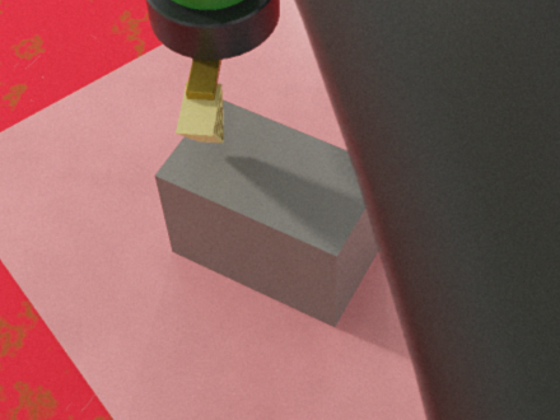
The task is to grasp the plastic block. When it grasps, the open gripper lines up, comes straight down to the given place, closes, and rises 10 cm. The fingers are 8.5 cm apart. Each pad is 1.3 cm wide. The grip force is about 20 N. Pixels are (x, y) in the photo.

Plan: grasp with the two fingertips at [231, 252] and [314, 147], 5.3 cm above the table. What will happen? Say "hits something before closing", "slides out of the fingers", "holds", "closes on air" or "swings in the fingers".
holds
